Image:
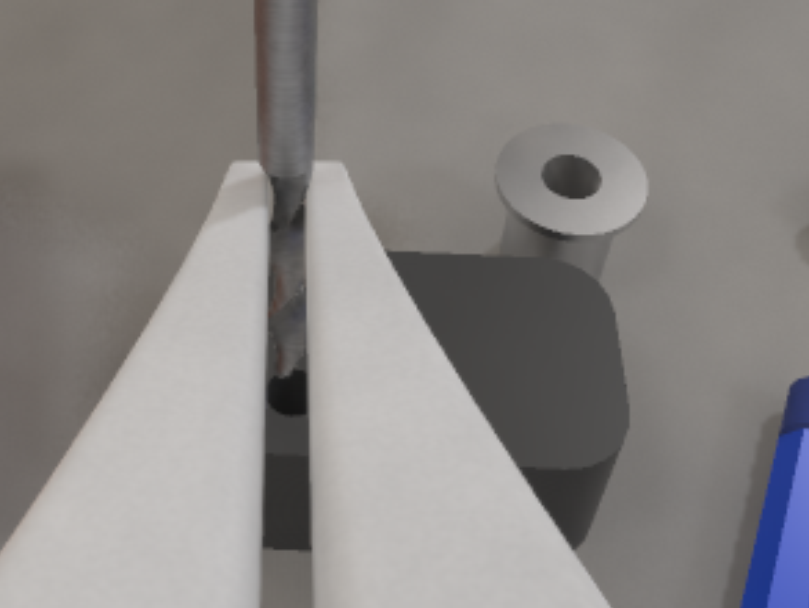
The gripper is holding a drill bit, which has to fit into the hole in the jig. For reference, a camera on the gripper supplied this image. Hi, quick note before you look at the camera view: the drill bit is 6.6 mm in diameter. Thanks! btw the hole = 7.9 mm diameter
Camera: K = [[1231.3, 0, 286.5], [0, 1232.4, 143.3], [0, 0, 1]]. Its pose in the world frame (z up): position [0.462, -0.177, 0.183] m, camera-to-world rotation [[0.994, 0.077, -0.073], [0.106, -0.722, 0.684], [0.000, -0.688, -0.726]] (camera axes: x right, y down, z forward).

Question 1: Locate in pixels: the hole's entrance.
(293, 392)
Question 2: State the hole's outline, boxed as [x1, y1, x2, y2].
[265, 369, 320, 416]
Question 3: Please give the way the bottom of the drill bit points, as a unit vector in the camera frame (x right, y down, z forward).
[0.00, 0.69, 0.73]
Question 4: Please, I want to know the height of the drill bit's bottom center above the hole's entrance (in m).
0.0075 m
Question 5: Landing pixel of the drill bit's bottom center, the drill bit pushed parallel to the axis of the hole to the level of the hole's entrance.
(286, 388)
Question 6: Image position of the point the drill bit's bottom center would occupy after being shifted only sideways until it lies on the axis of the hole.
(293, 363)
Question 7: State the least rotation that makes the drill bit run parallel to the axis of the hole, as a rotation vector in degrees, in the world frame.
[0, 0, 0]
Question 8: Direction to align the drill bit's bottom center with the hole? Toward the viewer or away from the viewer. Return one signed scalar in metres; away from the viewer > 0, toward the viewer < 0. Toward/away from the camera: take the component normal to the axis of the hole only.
-0.0006
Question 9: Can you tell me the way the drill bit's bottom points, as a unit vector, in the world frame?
[0.00, 0.00, -1.00]
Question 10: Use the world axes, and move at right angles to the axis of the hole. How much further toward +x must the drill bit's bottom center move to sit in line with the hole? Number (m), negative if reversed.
0.0010
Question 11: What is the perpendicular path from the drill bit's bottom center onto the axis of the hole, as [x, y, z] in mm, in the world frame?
[1.0, -0.5, 0.0]
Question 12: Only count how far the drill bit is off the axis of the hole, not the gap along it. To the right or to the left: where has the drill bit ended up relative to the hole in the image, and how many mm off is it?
To the left, 1.0 mm
